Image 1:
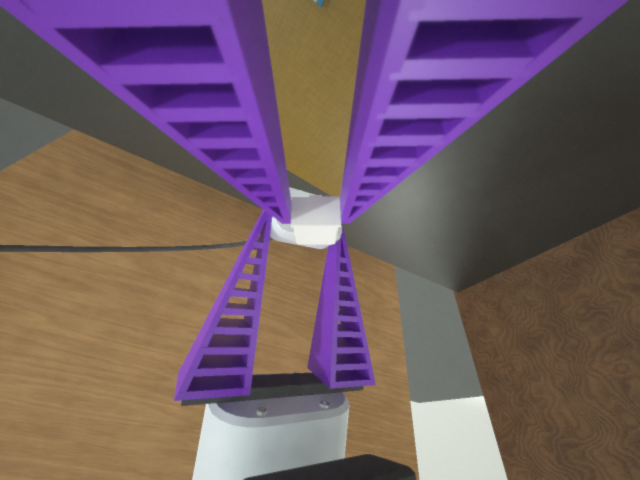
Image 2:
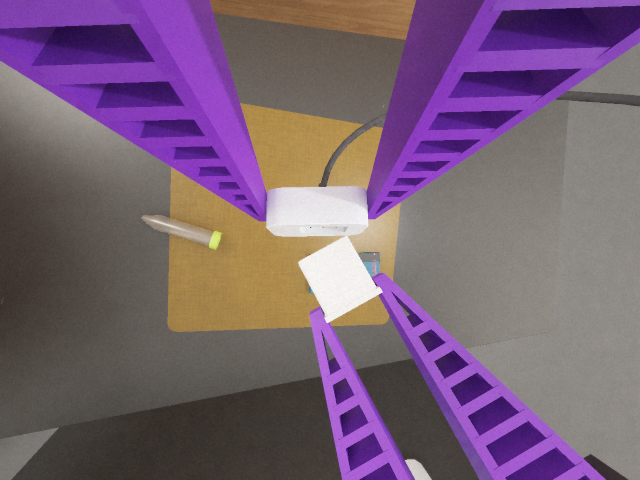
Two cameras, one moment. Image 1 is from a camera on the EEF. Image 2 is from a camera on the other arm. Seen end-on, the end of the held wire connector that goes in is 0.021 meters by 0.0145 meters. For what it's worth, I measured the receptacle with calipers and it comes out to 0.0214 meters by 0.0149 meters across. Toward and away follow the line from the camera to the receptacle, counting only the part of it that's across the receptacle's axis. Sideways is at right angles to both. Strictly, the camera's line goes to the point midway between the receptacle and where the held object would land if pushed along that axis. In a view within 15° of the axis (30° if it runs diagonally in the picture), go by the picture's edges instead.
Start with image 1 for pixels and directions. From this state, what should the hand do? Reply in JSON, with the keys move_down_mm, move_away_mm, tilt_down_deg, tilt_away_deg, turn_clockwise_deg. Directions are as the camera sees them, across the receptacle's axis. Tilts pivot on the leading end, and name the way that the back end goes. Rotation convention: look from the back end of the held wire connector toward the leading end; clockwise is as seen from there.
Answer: {"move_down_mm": -10.4, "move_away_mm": 9.6, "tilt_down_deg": 21, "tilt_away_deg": 19, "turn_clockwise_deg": 1}
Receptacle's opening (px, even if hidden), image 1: x=306, y=216
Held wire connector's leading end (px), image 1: x=315, y=232
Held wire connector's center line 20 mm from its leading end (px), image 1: x=315, y=214
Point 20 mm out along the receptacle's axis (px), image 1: x=322, y=202
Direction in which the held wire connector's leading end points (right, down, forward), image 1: [0.02, 0.39, 0.92]
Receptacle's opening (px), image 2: x=323, y=229
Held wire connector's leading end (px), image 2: x=322, y=249
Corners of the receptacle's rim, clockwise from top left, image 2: x=299, y=227, x=348, y=226, x=345, y=232, x=301, y=233
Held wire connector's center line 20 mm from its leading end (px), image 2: x=347, y=295
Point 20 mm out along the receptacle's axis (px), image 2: x=324, y=273
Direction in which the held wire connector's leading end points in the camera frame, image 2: [-0.48, -0.87, 0.13]
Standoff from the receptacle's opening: 1.1 cm
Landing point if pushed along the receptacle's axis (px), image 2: x=321, y=223
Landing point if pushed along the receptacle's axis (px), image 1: x=307, y=238
